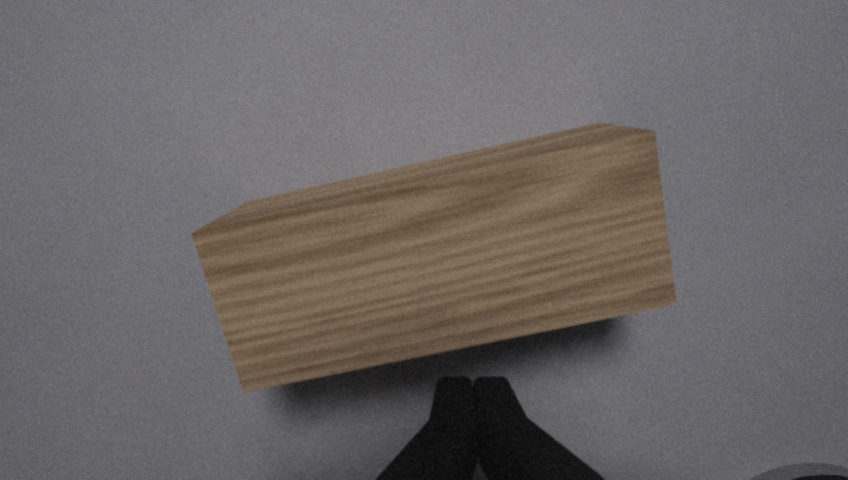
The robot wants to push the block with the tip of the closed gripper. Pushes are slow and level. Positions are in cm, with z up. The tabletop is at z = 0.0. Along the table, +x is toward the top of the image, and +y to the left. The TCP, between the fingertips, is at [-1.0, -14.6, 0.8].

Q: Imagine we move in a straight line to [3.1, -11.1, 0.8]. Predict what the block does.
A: It slides, and turns clockwise by about 35° (seen from above).

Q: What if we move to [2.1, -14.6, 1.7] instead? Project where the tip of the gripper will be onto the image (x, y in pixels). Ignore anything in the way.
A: [478, 289]

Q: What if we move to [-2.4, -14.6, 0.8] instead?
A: [471, 457]

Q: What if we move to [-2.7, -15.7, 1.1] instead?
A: [519, 475]

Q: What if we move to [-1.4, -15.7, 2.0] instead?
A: [525, 447]

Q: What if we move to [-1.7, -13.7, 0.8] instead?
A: [434, 429]

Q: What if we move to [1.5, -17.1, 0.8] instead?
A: [587, 303]
